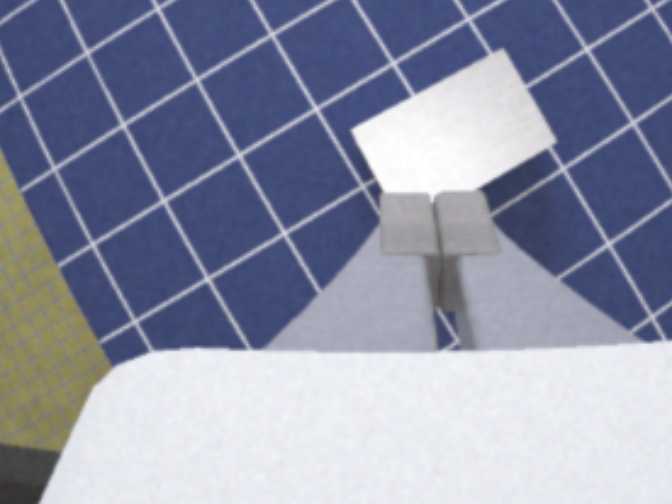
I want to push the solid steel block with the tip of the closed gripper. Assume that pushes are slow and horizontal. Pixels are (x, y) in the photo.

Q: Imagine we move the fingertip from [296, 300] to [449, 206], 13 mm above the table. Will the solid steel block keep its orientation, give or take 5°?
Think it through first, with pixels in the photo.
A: In the photo, it goes mostly right.
The center of mass is at [452, 140].
The push's line passes below the center of mass.
Pushing right, below the center of mass, turns it counterclockwise.
Answer: No.
